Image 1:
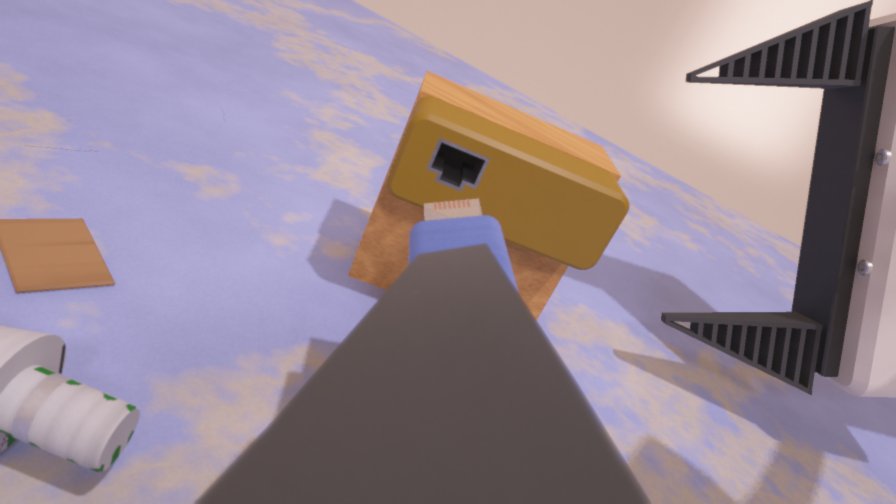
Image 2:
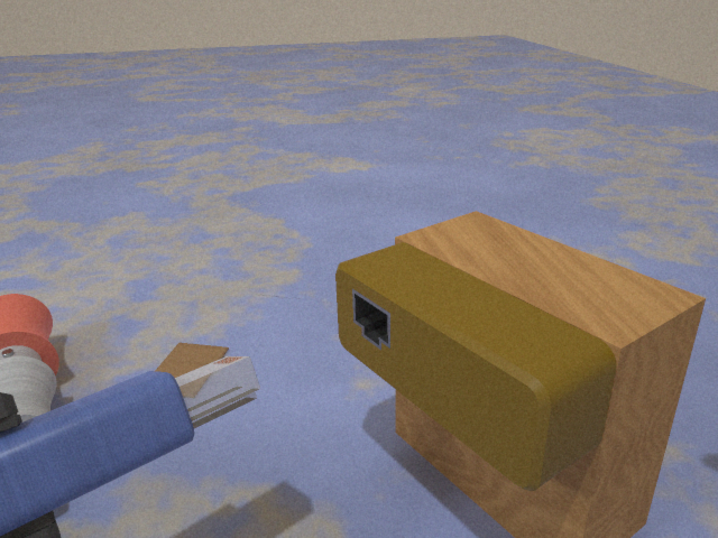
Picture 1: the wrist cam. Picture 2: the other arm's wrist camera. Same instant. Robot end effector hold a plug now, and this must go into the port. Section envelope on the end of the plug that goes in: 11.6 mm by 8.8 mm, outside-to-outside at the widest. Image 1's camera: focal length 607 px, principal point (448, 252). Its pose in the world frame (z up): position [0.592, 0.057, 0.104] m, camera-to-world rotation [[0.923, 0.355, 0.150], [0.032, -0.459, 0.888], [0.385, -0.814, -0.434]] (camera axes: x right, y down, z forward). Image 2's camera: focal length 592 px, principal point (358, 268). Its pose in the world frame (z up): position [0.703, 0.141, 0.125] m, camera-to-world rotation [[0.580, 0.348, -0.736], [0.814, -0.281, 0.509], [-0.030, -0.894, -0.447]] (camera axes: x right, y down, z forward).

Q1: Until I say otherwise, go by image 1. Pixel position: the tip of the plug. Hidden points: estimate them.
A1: (452, 214)
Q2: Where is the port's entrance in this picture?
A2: (458, 163)
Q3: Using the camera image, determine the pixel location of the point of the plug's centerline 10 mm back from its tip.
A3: (454, 235)
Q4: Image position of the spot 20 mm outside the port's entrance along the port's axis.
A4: (456, 192)
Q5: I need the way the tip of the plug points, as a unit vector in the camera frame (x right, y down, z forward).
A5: [-0.04, -0.47, 0.88]
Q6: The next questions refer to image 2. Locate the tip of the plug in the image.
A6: (243, 371)
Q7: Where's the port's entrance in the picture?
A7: (371, 317)
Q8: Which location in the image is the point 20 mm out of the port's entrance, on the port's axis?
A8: (293, 349)
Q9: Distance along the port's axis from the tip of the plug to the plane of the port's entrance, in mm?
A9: 31.2 mm
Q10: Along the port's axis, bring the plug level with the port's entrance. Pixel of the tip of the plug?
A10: (370, 320)
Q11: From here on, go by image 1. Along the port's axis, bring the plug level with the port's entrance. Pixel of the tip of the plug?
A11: (455, 166)
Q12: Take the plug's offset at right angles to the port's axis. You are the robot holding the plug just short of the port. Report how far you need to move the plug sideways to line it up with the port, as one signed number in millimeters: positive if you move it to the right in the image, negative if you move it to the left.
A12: +0.6 mm
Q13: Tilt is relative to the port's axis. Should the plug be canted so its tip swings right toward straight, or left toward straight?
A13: Right
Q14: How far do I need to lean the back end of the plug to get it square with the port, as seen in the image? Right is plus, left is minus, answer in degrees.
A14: -4°
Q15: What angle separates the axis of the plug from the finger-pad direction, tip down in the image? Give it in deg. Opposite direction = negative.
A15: -2
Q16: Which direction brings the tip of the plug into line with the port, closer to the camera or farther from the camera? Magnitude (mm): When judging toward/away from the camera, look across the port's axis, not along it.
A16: Closer, 0.7 mm
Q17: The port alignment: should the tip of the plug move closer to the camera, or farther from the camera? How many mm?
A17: Closer, 0.7 mm
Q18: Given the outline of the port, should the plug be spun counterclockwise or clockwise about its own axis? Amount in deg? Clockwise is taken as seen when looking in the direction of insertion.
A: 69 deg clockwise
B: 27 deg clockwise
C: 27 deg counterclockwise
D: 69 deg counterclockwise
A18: B
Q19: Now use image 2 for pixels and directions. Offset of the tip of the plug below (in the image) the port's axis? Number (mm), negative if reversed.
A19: 0.5
